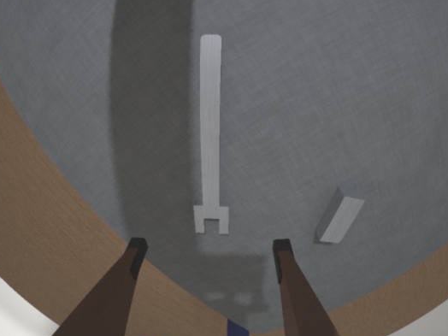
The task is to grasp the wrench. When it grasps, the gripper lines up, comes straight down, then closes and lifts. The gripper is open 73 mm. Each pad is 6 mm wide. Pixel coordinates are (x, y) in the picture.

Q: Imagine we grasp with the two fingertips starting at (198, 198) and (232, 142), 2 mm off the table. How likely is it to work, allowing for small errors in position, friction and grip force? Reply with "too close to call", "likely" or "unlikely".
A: unlikely
